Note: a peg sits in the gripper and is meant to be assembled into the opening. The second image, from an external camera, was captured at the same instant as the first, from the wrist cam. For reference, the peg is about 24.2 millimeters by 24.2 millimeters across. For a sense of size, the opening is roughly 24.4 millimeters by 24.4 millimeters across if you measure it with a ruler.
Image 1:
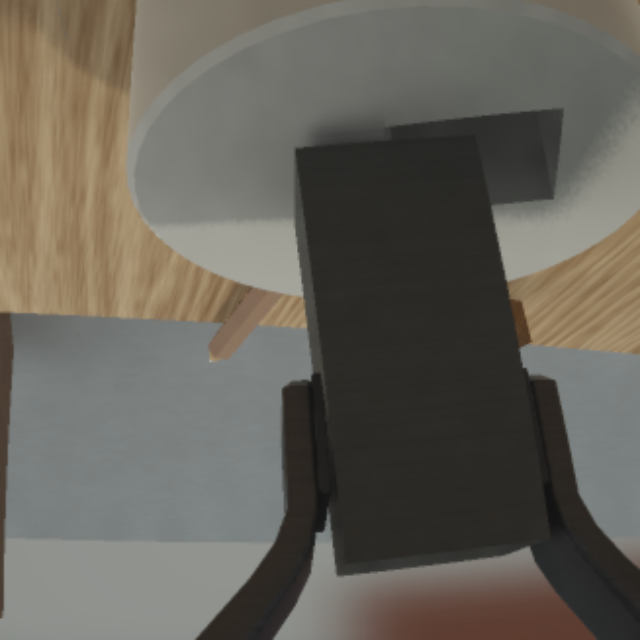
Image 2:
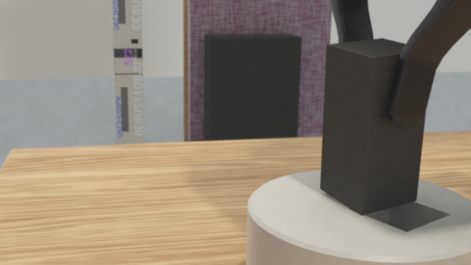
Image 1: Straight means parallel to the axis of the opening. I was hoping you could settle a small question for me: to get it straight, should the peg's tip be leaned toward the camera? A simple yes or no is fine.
No

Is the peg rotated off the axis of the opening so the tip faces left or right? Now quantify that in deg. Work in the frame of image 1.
left, 3 degrees

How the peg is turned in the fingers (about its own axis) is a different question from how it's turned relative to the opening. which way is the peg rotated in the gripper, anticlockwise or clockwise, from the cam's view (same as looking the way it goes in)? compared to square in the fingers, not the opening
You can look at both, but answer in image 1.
anticlockwise

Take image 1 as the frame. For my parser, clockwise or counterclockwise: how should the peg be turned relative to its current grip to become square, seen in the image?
clockwise

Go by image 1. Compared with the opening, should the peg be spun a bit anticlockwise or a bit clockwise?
anticlockwise

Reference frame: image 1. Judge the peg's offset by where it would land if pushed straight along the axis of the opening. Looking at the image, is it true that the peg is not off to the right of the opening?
Yes
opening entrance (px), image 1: x=476, y=165
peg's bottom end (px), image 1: x=378, y=183
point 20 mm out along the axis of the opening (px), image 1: x=495, y=289
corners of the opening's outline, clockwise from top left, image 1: x=383, y=127, x=564, y=108, x=553, y=199, x=400, y=215
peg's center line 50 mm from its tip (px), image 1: x=431, y=532
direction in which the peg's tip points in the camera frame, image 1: [-0.10, -0.97, 0.24]
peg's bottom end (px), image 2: x=367, y=194
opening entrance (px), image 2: x=398, y=211
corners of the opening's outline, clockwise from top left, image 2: x=347, y=208, x=391, y=194, x=450, y=214, x=406, y=232
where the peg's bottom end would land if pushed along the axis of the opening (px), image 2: x=366, y=198
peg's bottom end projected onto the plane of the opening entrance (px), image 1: x=377, y=174

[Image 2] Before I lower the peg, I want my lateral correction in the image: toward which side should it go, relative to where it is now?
The right.
